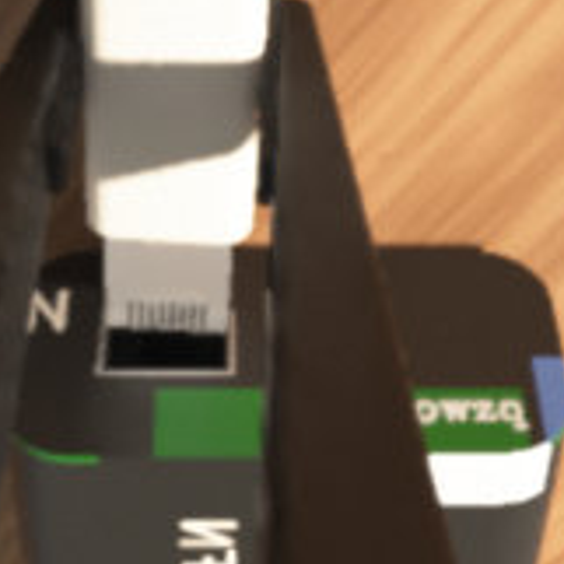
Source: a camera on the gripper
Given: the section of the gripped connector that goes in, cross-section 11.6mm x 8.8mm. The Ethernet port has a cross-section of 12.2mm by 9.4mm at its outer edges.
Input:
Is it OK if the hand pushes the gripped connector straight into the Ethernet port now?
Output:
No. Swing the gripped connector's tail end 2 degrees to the left, pivoting on its leading end. Twist it 2 degrees anticlockwise, as seen from its tail end. Shift the gripped connector 3 mm nearer to the camera. Then push it straight in.
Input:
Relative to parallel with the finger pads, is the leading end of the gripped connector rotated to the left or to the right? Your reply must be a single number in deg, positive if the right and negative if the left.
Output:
0
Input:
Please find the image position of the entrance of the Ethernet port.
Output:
[167, 342]
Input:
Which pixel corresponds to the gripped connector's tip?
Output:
[169, 304]
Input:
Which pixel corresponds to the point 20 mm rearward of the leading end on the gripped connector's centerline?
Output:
[172, 155]
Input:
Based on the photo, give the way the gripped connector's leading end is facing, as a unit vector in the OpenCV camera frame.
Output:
[-0.07, 0.77, 0.63]
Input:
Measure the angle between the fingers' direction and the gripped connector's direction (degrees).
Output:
90
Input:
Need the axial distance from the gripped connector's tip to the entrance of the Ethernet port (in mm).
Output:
2
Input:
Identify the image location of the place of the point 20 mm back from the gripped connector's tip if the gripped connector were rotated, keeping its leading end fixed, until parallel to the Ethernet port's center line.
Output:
[164, 155]
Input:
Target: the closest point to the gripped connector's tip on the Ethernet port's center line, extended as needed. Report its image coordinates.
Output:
[167, 329]
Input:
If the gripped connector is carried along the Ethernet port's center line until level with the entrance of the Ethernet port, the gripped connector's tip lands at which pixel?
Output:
[169, 317]
